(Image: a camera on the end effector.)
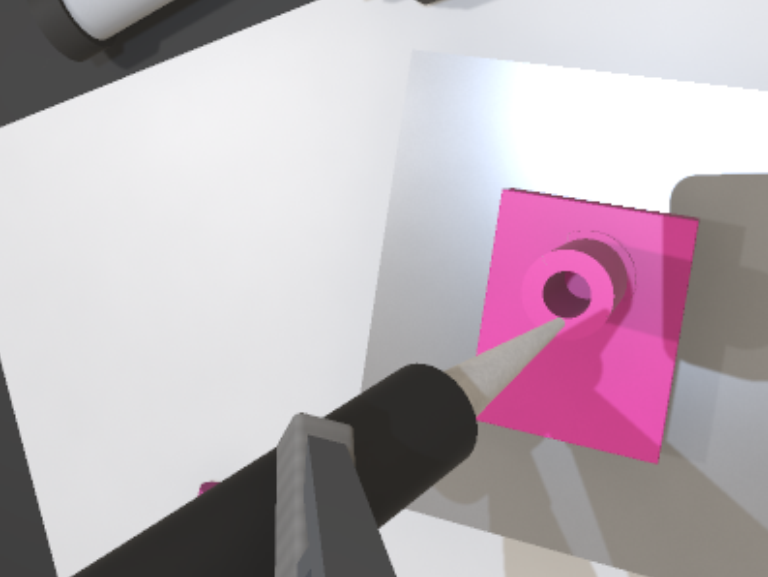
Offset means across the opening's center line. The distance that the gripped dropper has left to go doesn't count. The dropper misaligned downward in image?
No
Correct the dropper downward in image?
Yes
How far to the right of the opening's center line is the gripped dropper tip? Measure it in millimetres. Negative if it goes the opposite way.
6.4
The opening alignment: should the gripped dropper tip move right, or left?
Left
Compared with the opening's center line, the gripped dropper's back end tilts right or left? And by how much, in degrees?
Left, 20°
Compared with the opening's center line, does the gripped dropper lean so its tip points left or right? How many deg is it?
Right, 20°
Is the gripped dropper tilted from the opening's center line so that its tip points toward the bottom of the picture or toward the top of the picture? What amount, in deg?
Up, 13°
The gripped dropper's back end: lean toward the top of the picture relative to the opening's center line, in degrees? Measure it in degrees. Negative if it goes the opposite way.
-13
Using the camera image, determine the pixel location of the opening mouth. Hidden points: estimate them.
(566, 294)
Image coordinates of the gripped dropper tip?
(560, 322)
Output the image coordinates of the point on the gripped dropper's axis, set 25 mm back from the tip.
(481, 378)
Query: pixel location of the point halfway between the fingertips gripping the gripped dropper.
(281, 491)
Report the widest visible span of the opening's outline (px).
49 px
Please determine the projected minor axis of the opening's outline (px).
47 px
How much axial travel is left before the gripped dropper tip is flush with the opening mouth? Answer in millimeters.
Unclear from nearly end-on: about 48 to 74 mm. A side view would help.
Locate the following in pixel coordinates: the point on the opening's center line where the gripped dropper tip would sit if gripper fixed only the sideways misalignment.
(520, 334)
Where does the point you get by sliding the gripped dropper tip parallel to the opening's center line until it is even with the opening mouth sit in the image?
(597, 285)
